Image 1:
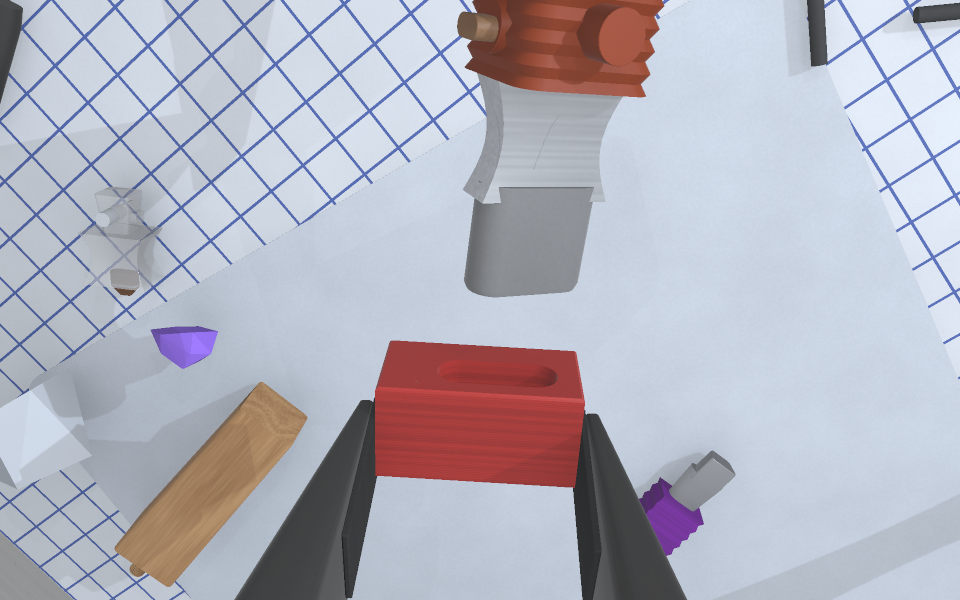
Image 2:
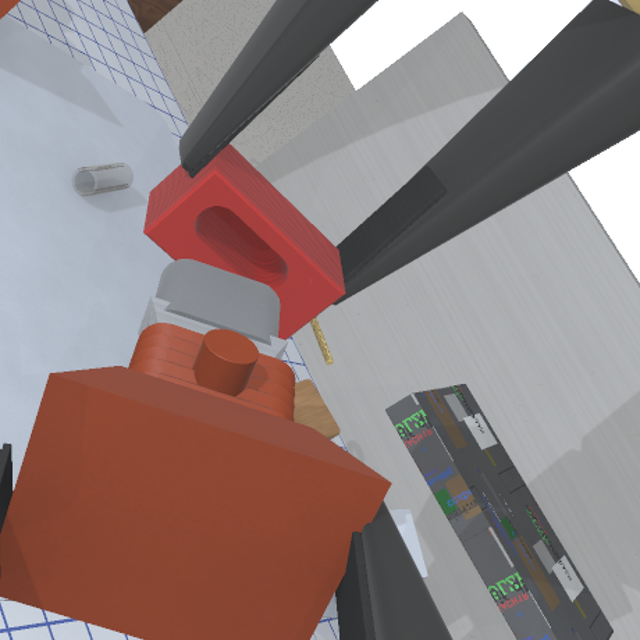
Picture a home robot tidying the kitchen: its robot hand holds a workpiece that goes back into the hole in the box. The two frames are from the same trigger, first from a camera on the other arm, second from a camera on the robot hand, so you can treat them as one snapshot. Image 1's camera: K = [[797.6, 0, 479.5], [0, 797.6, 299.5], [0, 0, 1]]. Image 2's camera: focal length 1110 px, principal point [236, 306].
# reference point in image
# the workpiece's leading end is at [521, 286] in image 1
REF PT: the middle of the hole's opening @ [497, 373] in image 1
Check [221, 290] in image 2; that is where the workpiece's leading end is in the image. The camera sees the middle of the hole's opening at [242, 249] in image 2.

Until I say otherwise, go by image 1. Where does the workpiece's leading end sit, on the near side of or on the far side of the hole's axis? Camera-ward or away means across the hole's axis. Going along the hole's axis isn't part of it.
far side
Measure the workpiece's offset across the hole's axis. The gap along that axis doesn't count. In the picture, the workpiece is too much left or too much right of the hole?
Too much right
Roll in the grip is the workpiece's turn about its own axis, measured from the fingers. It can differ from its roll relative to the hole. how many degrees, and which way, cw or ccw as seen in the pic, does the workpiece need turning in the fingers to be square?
14° ccw
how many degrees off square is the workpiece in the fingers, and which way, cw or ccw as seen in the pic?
14° cw
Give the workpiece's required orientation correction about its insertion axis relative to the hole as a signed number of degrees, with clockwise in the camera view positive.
28°
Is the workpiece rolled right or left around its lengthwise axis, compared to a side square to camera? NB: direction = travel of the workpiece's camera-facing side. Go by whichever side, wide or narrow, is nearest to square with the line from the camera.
right
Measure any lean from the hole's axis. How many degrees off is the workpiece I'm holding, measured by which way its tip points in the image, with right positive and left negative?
-4°
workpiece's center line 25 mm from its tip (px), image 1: [539, 168]
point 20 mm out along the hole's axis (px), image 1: [503, 287]
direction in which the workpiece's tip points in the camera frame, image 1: [-0.13, 0.91, 0.38]
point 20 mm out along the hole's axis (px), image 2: [242, 295]
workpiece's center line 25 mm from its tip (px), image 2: [210, 352]
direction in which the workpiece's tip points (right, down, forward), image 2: [0.07, -0.48, 0.87]
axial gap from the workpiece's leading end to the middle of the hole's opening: 19.5 mm
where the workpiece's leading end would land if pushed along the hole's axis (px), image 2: [222, 246]
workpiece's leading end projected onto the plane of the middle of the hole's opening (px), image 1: [514, 368]
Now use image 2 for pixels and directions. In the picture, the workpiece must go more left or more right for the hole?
More right
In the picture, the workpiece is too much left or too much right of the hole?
Too much left
